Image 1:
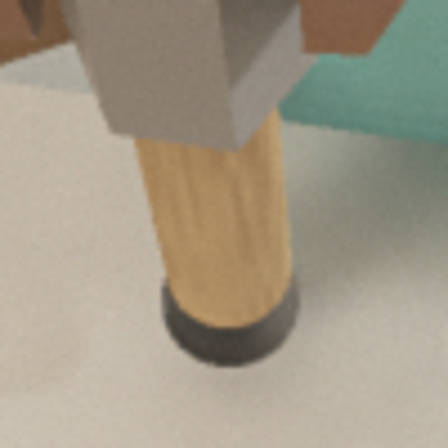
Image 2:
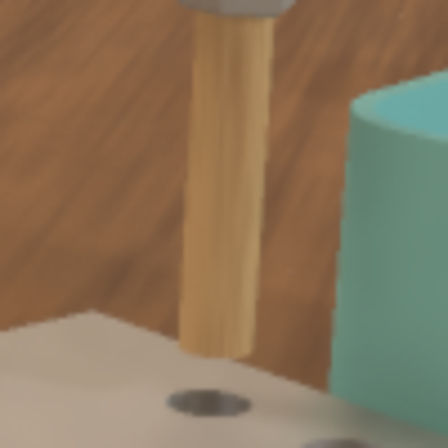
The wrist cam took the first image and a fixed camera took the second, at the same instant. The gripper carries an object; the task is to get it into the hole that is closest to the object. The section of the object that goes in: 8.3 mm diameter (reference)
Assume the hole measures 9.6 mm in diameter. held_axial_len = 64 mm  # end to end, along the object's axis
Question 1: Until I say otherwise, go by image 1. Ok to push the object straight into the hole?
Yes. It's lined up and straight, so push it straight in.
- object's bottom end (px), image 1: x=228, y=267
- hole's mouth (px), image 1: x=230, y=300
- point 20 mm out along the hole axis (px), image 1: x=214, y=204
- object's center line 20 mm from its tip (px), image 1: x=211, y=162
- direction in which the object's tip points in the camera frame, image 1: [-0.02, 0.26, 0.97]
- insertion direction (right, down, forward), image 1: [-0.02, 0.26, 0.97]
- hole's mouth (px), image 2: x=208, y=403
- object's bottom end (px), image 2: x=215, y=347
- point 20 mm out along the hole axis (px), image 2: x=219, y=228
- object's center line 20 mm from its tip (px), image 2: x=226, y=170
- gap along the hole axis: 6.4 mm
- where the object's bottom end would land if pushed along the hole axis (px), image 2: x=212, y=403
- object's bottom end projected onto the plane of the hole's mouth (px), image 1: x=233, y=295
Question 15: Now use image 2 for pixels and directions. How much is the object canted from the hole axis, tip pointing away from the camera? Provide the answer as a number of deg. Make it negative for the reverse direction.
0
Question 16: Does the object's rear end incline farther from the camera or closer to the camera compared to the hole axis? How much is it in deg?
0 degrees
